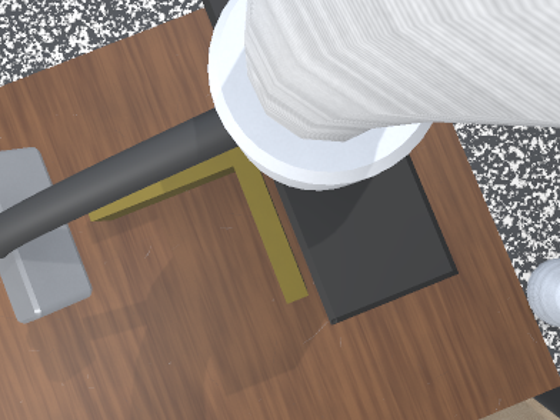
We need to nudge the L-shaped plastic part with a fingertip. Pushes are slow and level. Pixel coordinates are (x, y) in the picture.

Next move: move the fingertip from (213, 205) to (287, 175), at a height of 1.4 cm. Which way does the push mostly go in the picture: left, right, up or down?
right

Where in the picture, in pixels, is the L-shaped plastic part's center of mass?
(219, 202)

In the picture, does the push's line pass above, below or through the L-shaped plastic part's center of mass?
Through it

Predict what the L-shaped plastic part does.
It slides along with almost no turn.
